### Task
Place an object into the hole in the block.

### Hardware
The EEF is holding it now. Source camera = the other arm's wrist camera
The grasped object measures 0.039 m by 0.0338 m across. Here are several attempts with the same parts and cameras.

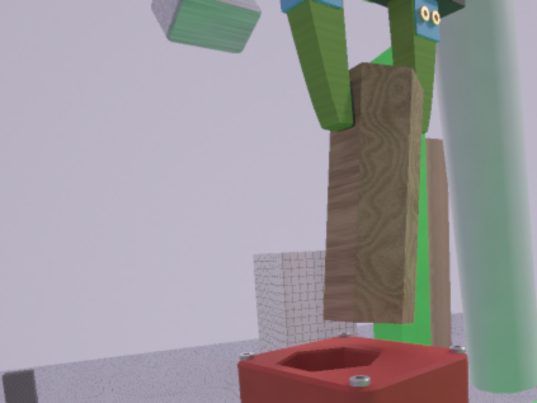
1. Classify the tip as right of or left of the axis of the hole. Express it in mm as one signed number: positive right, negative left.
16.8
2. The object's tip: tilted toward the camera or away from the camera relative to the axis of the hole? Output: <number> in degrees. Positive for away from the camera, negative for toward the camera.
-6

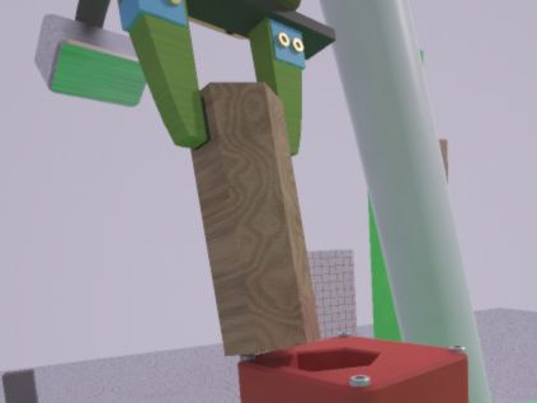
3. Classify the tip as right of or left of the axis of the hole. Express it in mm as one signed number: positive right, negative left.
-21.6
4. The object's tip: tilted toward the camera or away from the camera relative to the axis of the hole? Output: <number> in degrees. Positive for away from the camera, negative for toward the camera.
-7

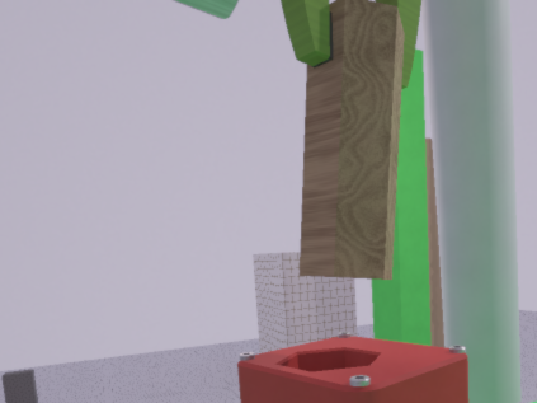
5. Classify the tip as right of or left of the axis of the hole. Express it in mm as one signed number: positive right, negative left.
8.5
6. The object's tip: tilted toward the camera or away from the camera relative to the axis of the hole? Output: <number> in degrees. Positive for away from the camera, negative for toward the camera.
-3

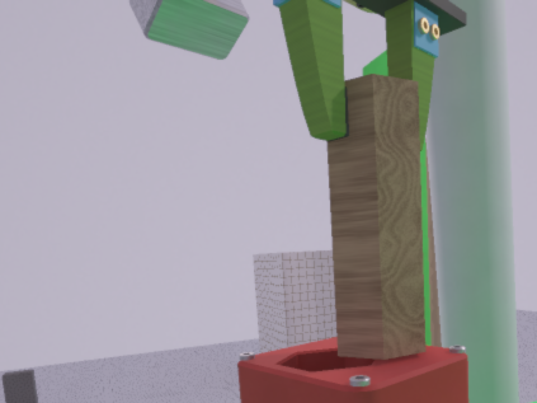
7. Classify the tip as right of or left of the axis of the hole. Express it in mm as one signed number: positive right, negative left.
20.3
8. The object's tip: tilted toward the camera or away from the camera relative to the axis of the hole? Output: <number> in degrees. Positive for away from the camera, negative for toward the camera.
0

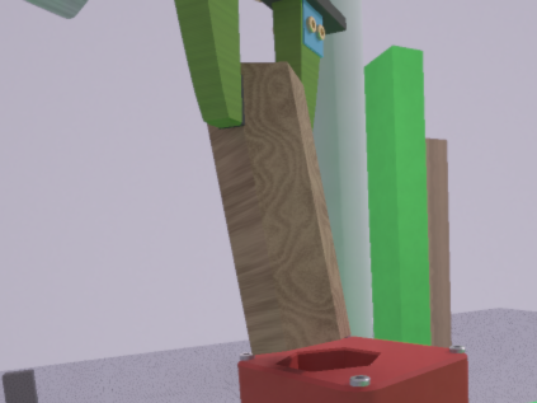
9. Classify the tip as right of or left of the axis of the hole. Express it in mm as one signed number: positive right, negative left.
-9.9
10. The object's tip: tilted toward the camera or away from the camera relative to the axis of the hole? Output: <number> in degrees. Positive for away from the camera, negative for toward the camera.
-7

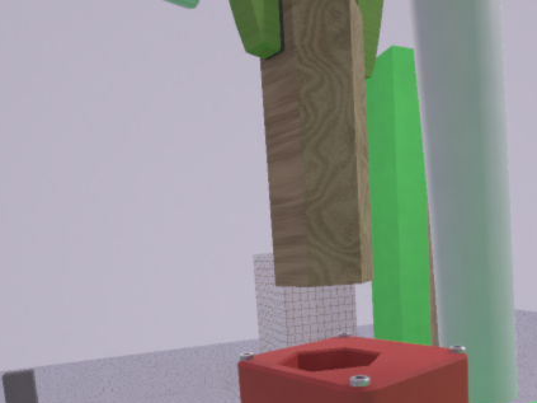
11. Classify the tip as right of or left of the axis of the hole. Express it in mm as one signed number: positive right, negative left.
0.0
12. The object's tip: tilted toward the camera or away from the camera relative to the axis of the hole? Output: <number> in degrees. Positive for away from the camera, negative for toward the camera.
0

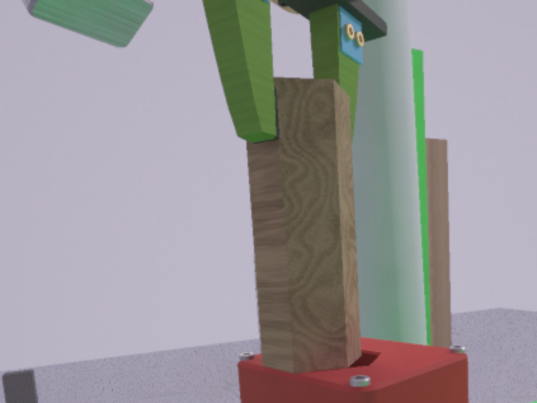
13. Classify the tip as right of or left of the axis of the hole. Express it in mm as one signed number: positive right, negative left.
-6.6
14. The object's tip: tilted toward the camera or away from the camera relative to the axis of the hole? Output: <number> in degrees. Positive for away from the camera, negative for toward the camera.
0
